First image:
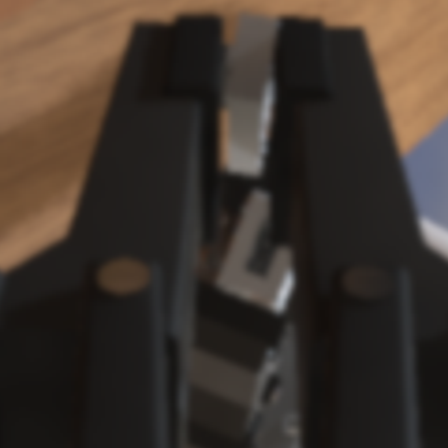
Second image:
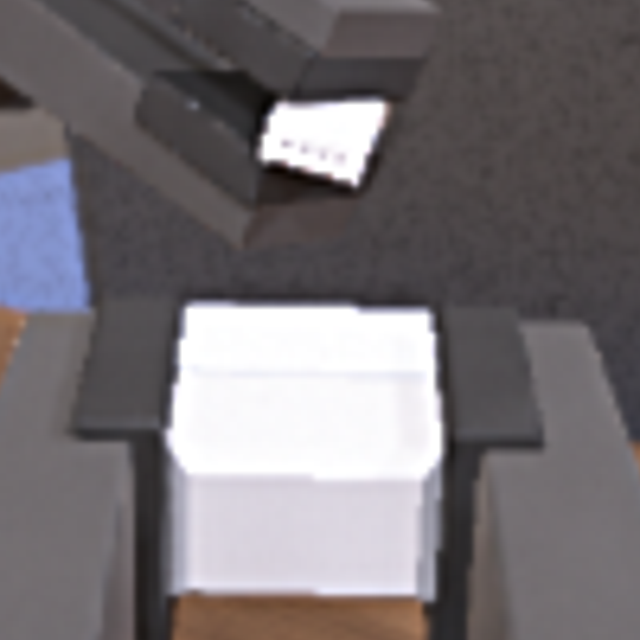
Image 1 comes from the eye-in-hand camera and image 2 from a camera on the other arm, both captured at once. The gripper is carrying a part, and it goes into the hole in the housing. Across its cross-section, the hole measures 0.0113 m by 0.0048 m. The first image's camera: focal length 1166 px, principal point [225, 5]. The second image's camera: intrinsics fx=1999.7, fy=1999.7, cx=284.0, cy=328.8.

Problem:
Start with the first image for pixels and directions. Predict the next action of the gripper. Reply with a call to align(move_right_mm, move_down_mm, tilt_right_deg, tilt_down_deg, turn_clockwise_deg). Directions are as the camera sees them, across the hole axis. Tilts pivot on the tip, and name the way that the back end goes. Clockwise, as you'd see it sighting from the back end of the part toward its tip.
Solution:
align(3.4, 1.9, -1, 8, 13)

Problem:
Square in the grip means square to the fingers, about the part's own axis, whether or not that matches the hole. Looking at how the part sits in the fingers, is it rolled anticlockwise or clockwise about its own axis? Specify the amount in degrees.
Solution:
7 degrees clockwise
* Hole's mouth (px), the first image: [264, 247]
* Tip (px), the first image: [248, 138]
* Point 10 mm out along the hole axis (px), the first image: [265, 235]
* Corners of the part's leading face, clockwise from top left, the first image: [239, 103], [269, 107], [258, 176], [227, 171]
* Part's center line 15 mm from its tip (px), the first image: [250, 90]
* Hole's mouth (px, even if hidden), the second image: [306, 378]
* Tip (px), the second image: [313, 151]
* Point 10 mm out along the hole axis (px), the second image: [307, 325]
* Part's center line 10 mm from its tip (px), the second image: [325, 124]
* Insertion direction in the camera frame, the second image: [-0.02, 0.44, -0.90]
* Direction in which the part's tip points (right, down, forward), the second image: [-0.15, 0.39, -0.91]
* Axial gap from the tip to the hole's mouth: 6.20 cm
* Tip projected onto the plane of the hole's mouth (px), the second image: [310, 420]
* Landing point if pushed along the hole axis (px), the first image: [247, 237]

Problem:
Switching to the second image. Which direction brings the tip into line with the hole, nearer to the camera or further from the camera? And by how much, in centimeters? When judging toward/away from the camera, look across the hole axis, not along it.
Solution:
0.39 cm nearer
